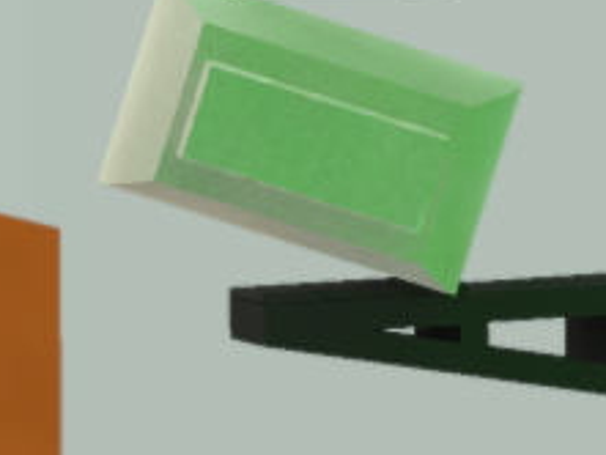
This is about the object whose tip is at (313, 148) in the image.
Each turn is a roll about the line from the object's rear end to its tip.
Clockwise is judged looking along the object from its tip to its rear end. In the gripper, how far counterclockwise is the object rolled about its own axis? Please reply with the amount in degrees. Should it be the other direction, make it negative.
-20
